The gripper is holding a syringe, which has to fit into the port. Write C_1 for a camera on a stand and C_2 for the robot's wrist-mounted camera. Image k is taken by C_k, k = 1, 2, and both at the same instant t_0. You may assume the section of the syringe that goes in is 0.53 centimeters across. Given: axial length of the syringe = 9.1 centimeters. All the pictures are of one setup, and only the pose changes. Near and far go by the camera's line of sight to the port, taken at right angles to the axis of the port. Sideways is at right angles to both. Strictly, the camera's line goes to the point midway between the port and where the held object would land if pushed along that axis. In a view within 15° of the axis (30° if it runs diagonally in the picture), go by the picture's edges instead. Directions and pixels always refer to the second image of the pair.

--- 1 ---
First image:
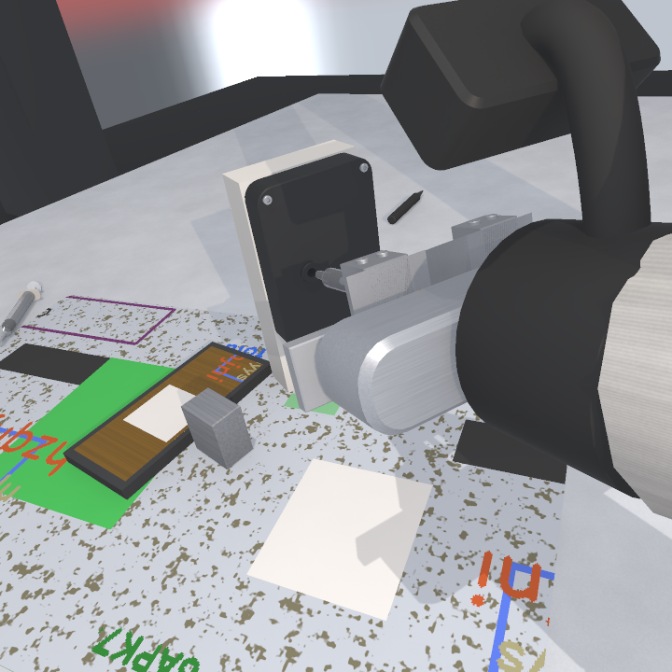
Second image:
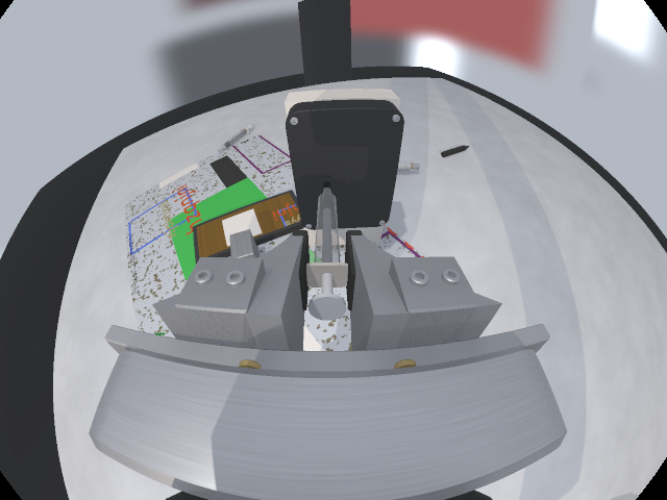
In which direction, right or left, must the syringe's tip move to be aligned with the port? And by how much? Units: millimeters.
right, 0.1 mm
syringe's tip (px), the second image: x=327, y=190
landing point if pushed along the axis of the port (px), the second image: x=326, y=182
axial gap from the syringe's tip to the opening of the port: 8.4 mm

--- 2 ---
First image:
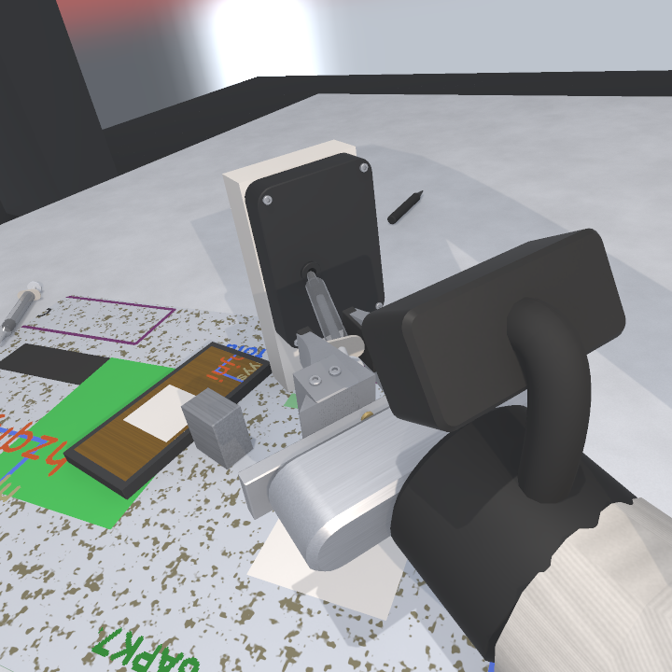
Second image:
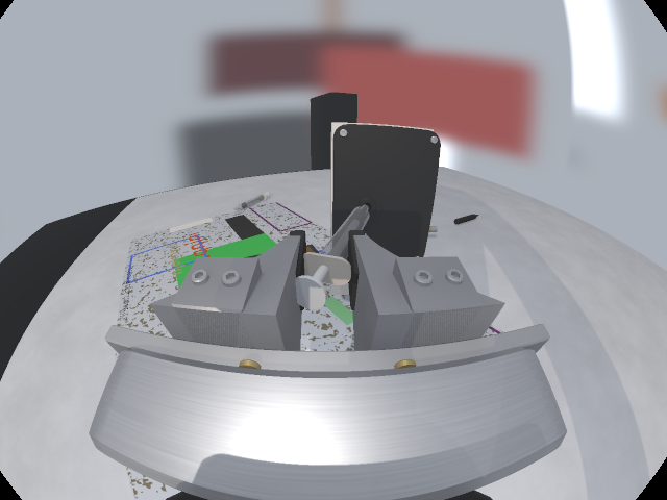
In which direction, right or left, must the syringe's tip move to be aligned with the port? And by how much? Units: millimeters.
right, 1.4 mm
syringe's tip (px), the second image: x=365, y=208
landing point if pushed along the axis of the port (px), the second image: x=365, y=207
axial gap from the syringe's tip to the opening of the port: 1.2 mm

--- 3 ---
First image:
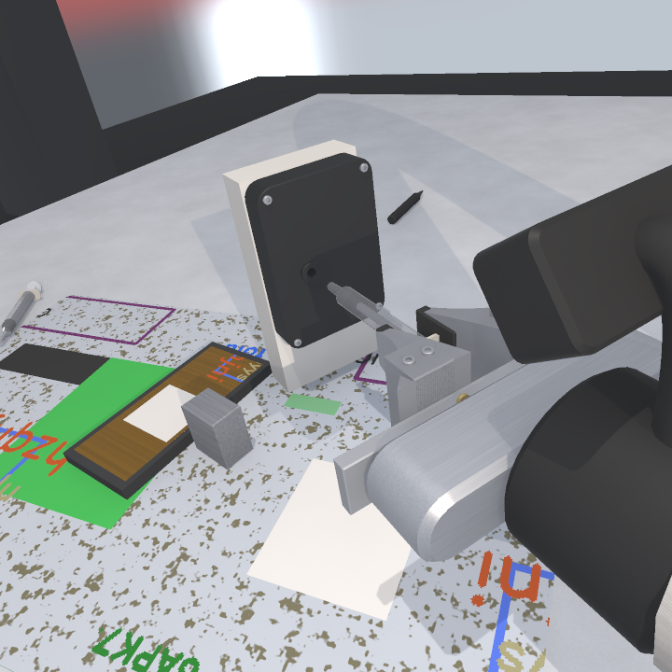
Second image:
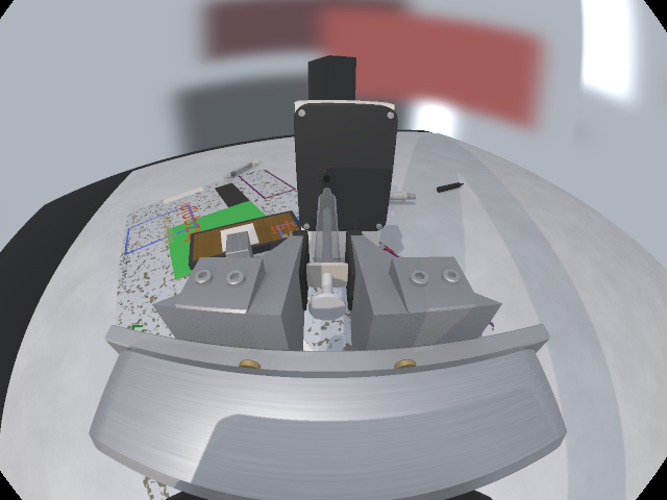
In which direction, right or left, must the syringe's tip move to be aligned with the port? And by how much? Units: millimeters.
0.0 mm
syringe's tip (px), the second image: x=327, y=190
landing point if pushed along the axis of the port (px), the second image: x=327, y=178
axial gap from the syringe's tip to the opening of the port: 19.8 mm

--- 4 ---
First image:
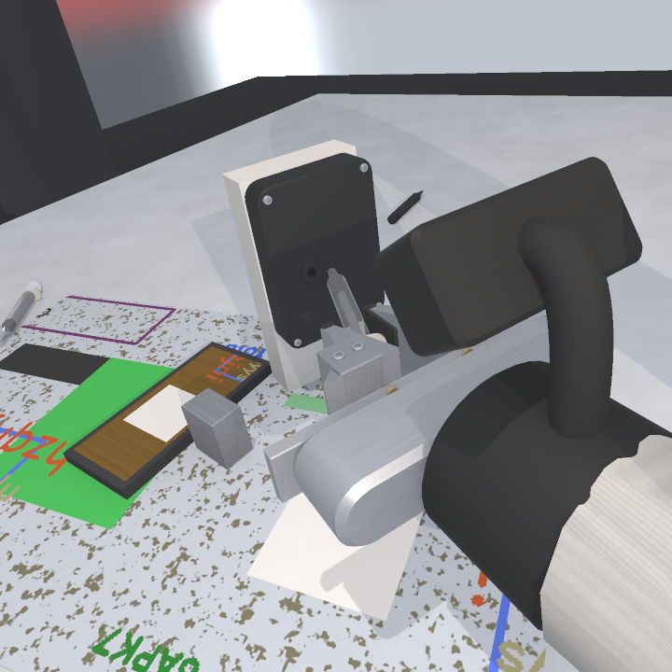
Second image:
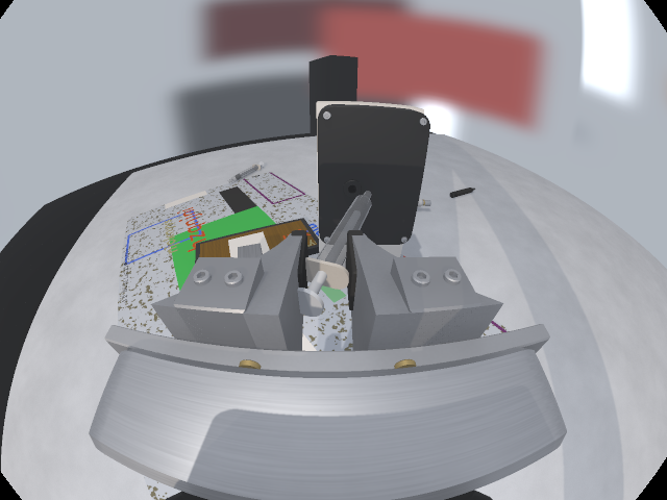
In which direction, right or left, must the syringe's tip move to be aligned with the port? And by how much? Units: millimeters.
left, 8.5 mm
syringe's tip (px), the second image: x=368, y=194
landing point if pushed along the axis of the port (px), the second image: x=366, y=190
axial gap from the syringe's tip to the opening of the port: 5.5 mm

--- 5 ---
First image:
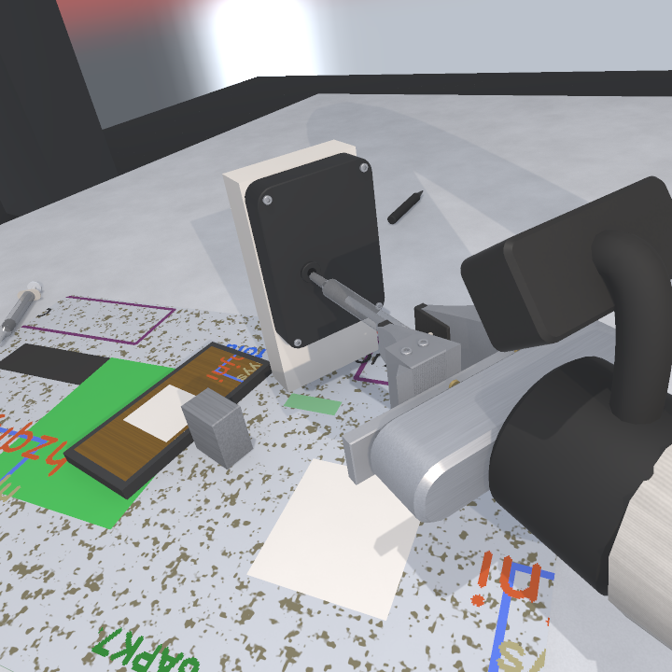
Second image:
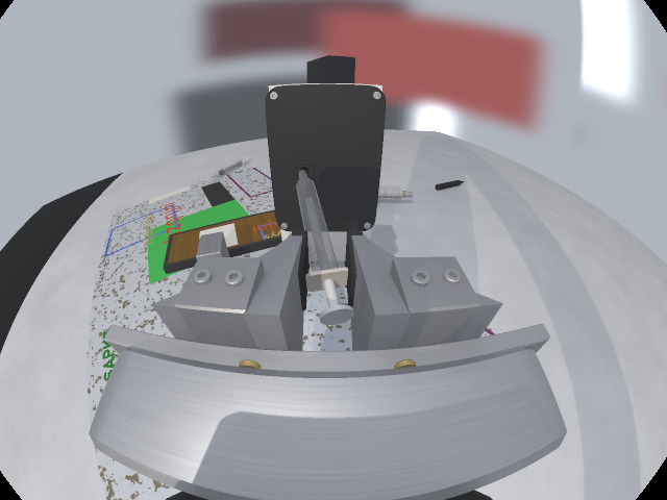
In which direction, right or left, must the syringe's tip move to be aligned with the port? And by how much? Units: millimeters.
right, 1.0 mm
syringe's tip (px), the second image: x=302, y=172
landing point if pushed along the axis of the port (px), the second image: x=302, y=171
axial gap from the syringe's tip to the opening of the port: 2.3 mm

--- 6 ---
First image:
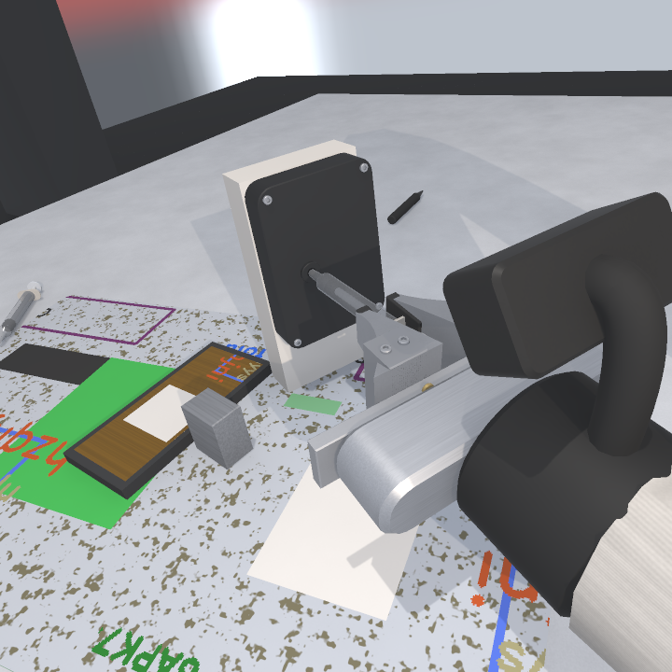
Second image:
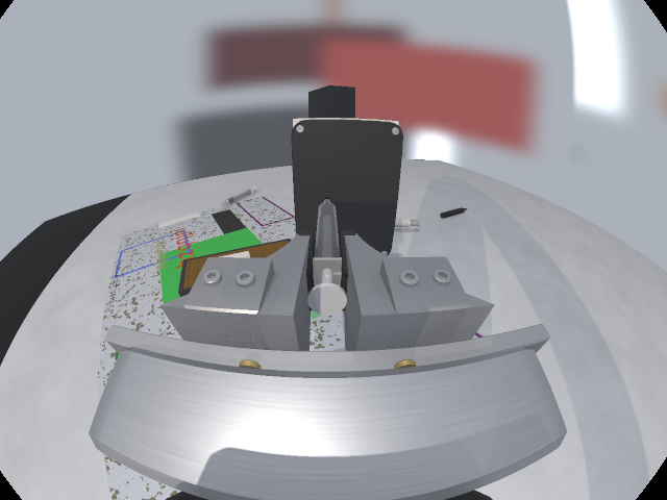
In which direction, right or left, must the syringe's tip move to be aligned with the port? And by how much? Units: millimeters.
right, 0.1 mm
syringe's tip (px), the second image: x=327, y=201
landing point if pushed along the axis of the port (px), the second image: x=327, y=201
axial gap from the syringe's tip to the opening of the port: 0.1 mm
